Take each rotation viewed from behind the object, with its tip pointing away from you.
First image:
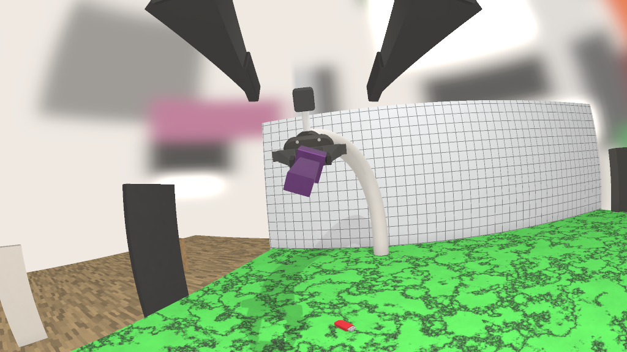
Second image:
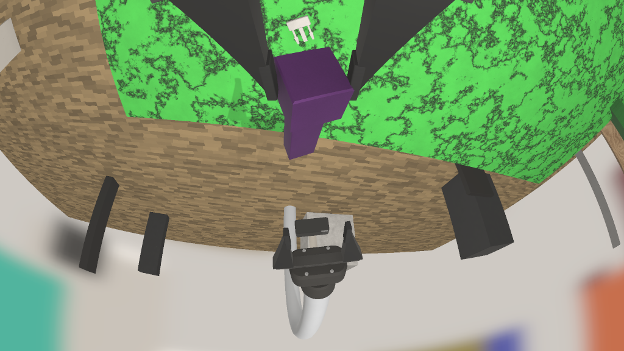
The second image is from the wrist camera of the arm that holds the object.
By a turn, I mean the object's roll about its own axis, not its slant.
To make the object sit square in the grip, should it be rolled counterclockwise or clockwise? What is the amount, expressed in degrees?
Clockwise, 21°
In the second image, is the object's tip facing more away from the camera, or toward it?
Away
